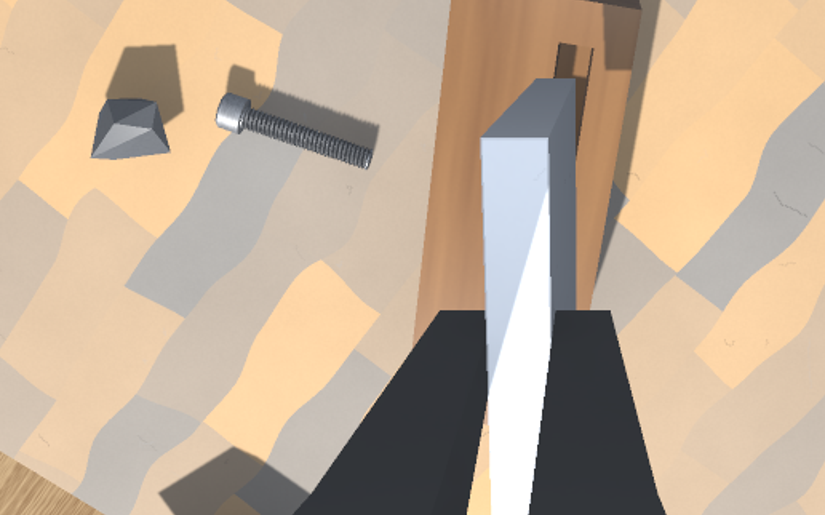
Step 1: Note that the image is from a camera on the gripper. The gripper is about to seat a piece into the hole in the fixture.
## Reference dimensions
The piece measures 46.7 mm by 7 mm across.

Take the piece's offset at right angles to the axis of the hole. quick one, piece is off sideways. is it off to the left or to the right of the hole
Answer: to the right

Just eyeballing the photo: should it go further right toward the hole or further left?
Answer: It should go further left.

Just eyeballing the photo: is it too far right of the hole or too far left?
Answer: It's too far right.

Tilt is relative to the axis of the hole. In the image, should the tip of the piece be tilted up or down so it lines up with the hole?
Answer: up

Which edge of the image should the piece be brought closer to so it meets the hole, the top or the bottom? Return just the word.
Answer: top

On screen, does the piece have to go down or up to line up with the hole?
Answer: Up

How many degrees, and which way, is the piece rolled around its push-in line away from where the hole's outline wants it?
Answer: 9.4° counterclockwise.

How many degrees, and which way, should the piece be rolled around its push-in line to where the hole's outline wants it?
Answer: 9.4° clockwise.

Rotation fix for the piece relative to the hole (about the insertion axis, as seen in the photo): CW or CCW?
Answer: CW
